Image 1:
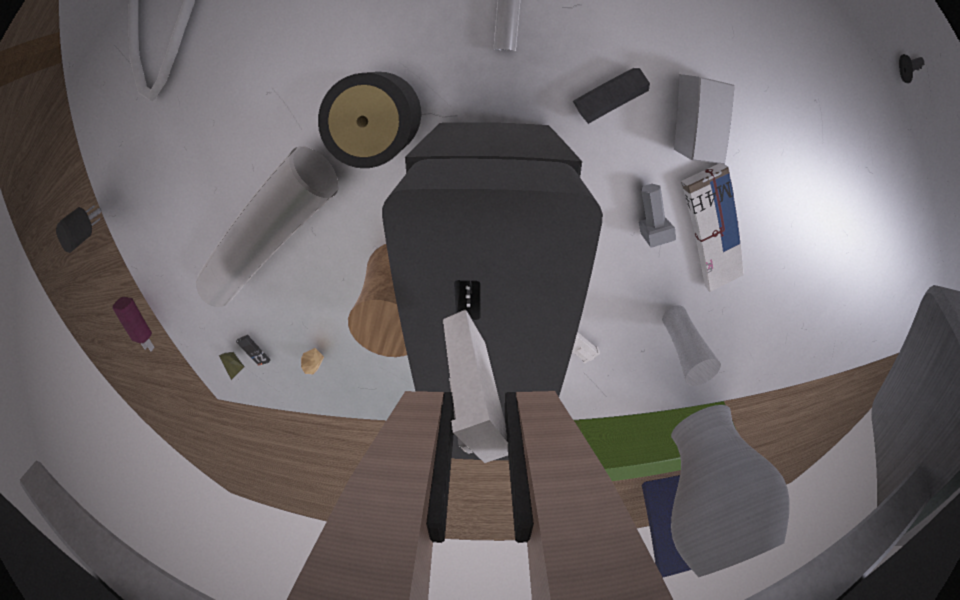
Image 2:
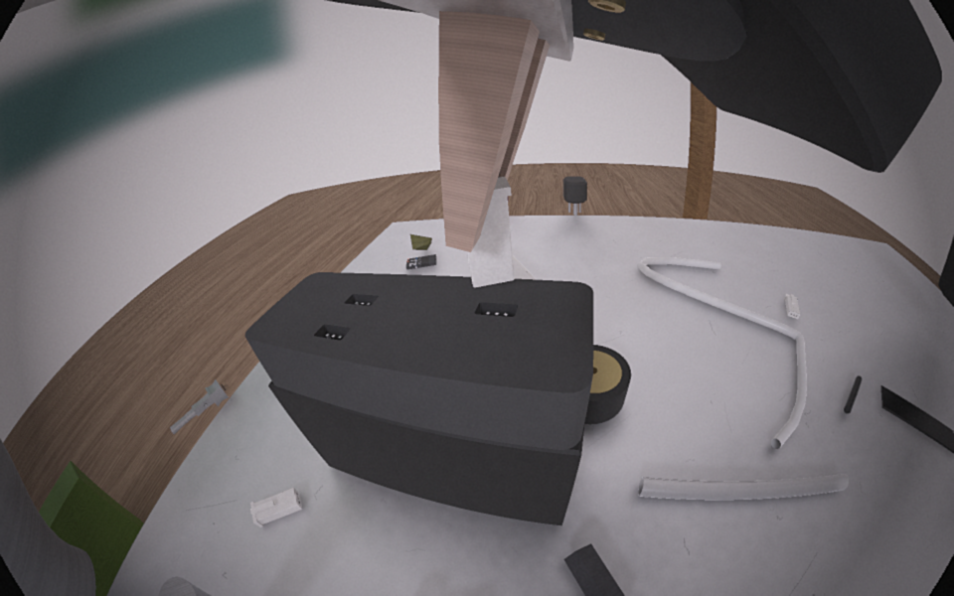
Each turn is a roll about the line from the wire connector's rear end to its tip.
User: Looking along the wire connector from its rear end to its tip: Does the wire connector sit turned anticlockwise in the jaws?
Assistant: Yes
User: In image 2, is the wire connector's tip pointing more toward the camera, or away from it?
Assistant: Away
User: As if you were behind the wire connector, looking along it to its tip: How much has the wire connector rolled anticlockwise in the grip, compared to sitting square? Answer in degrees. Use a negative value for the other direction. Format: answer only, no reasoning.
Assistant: 22
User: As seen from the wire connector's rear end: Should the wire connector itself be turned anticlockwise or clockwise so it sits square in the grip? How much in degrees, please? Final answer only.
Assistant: 22° clockwise
